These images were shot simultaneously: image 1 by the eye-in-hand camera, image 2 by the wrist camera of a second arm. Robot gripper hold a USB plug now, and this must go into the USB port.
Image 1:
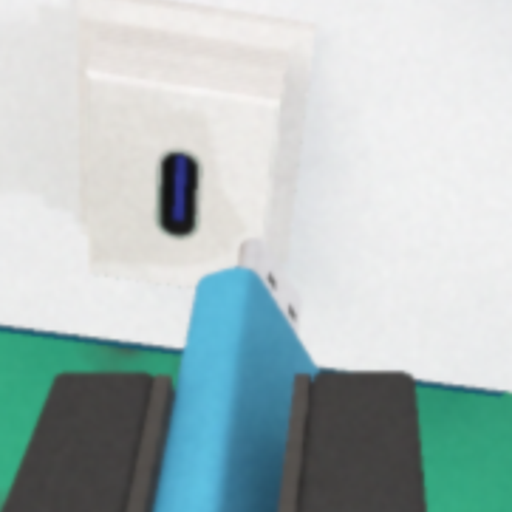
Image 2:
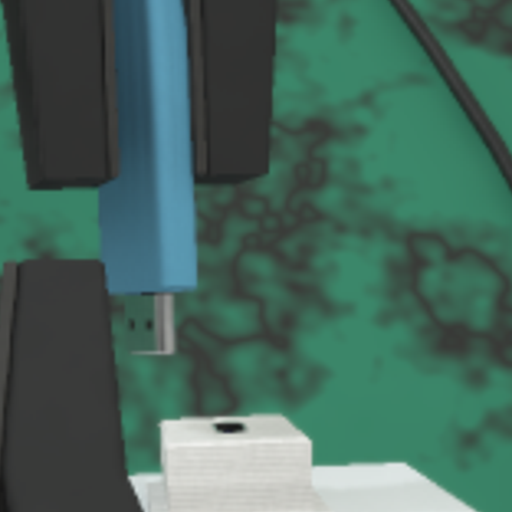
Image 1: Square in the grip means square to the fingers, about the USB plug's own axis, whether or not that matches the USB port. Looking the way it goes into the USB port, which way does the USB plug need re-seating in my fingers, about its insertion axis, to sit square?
Clockwise
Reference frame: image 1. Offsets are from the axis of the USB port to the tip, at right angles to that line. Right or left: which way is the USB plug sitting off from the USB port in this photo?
right
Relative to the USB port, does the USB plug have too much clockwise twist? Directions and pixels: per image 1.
No.
